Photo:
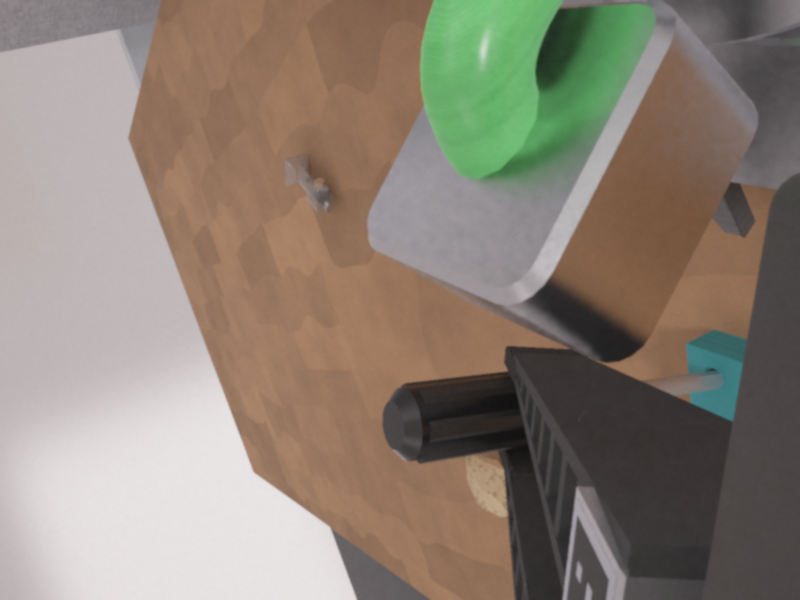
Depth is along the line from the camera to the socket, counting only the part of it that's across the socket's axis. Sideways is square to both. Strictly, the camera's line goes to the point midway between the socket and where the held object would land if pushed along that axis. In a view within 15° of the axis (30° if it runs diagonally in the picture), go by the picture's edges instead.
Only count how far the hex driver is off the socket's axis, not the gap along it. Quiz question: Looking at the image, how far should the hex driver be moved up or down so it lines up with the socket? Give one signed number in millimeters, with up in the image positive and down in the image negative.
+1.6 mm
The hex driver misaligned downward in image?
Yes
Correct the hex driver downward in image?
No
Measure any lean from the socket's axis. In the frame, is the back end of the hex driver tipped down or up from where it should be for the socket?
up
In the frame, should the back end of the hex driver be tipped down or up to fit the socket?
down
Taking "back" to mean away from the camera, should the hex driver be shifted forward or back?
back
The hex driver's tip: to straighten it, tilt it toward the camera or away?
Toward, by 10°.
